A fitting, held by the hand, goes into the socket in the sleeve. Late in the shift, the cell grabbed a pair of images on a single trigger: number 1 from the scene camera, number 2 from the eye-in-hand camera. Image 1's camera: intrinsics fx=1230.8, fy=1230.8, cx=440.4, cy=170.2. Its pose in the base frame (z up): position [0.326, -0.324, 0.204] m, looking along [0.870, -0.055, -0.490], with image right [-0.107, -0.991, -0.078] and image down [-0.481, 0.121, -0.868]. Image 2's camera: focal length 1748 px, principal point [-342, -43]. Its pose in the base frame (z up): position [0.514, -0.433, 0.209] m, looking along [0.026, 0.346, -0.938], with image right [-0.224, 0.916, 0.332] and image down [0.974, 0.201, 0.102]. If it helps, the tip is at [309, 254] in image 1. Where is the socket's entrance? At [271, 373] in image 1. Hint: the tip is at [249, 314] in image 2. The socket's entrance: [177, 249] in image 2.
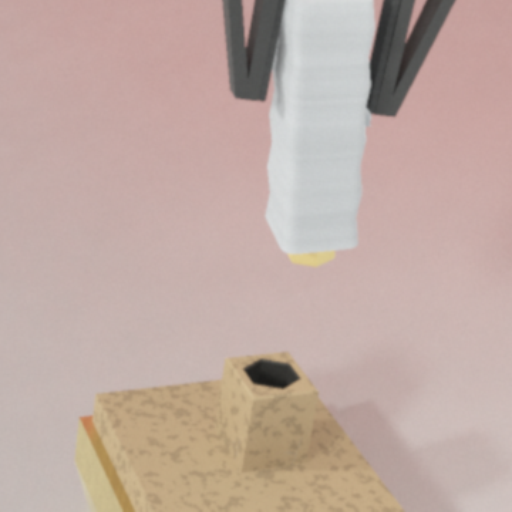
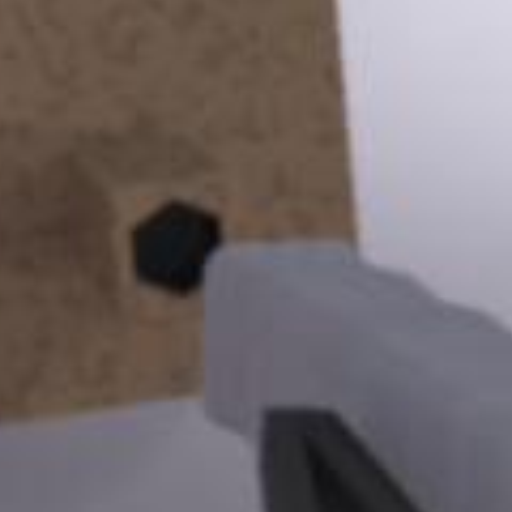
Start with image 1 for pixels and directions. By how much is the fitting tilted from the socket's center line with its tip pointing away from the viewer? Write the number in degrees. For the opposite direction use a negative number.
+5

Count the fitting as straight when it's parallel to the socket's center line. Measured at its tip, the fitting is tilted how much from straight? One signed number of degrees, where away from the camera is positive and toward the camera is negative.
+5°

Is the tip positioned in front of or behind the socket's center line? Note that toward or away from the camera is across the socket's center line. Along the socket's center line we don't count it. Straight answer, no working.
in front

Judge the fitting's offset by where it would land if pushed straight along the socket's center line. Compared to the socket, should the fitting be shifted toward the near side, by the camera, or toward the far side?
Toward the far side, 2.2 mm.

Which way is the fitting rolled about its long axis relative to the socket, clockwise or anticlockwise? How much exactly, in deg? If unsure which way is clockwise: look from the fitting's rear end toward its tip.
clockwise, 8°

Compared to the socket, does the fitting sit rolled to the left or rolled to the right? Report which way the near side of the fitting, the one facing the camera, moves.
left

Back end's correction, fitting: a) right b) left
a

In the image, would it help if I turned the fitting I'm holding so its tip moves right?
No
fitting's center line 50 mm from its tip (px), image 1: [323, 24]
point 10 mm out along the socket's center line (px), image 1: [278, 333]
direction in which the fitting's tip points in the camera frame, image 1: [-0.10, 0.89, 0.44]
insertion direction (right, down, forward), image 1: [-0.19, 0.92, 0.35]
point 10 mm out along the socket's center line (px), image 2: [206, 277]
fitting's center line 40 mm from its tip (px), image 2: [495, 468]
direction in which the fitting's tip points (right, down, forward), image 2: [-0.15, -0.10, 0.98]
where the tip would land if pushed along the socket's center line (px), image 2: [156, 222]
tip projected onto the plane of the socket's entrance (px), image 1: [287, 381]

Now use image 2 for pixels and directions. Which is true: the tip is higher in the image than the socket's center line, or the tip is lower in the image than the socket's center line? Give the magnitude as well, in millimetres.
higher, 3.3 mm

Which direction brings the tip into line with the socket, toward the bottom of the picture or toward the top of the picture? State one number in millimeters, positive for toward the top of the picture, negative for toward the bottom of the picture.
-3.3

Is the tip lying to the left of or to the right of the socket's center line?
left

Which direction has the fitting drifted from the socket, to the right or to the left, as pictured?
It has drifted to the left.
